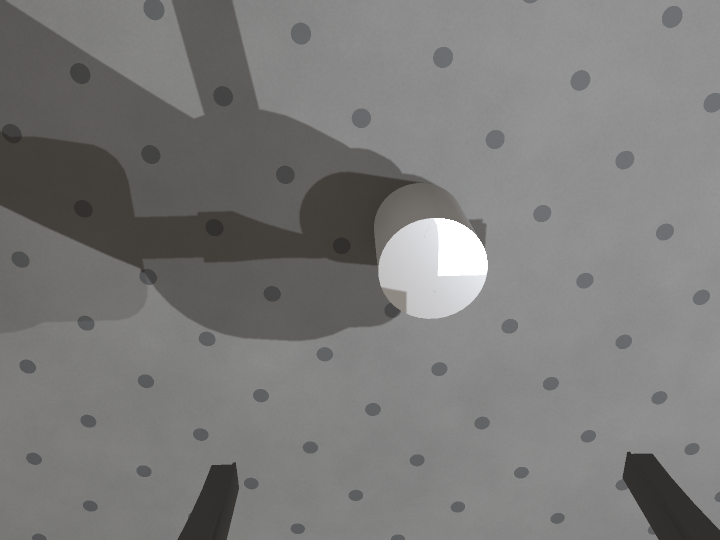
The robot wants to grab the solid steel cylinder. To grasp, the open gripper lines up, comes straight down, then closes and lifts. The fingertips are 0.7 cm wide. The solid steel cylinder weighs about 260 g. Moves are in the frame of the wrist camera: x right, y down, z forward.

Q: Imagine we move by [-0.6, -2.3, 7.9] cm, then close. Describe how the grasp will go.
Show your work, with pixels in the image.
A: Open fingertips: [267, 328] and [503, 322]
Their height above the table: 2.4 cm
Way in: clear.
Between the pads: nothing. They close 0.7 cm to the side of it.
Answer: The fingers miss it, and close on air.

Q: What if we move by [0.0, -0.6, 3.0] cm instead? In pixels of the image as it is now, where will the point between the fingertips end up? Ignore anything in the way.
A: [417, 405]

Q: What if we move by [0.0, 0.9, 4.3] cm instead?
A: [412, 449]
